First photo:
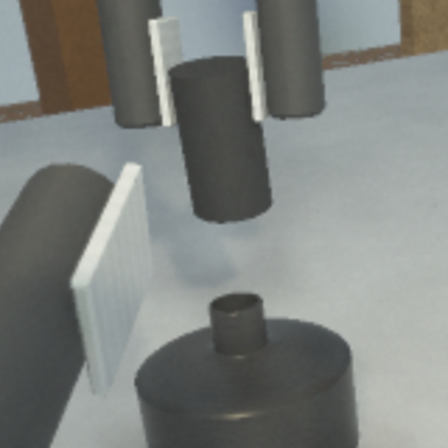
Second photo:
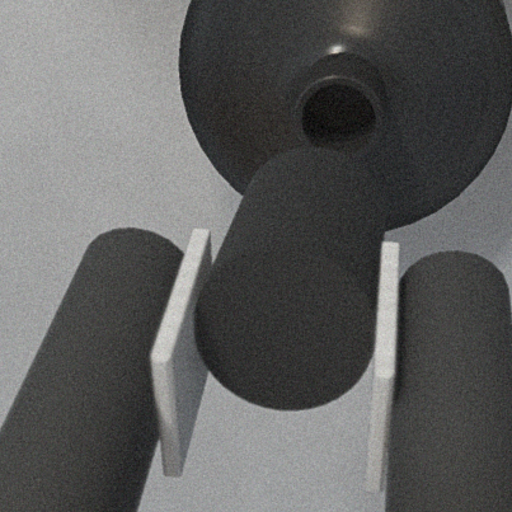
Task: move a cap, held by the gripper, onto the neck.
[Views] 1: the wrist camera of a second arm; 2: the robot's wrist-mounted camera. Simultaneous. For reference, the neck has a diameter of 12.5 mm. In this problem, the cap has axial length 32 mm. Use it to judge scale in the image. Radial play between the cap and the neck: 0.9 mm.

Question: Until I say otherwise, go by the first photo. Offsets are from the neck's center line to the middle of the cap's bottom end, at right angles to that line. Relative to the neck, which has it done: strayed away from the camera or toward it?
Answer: away
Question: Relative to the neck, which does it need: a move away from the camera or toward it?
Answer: toward
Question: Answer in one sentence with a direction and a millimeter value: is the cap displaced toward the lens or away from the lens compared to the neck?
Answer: It is displaced 3.9 mm away from the lens.
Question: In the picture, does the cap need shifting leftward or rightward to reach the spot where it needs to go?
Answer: It needs shifting leftward.
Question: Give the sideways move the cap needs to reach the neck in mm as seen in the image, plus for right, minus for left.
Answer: -2.6 mm
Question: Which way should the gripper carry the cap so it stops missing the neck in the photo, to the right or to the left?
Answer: It should carry it to the left.
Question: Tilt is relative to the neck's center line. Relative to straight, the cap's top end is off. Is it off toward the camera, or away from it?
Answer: toward
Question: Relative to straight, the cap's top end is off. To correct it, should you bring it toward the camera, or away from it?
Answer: away
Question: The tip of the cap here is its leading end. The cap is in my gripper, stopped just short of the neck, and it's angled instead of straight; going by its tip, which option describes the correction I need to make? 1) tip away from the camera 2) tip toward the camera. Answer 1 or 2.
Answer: 2
